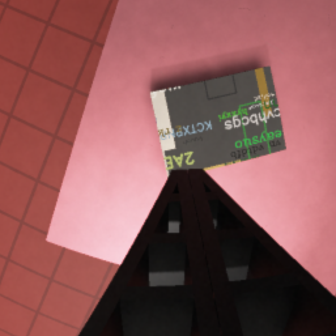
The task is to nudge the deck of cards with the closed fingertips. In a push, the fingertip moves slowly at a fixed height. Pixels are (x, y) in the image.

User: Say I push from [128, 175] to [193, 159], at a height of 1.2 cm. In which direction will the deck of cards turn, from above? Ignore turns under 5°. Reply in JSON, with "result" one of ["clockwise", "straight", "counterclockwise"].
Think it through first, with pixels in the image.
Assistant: In the image, it goes mostly right.
The center of mass is at [218, 121].
The push's line passes below the center of mass.
Pushing right, below the center of mass, turns it counterclockwise.
Answer: {"result": "counterclockwise"}
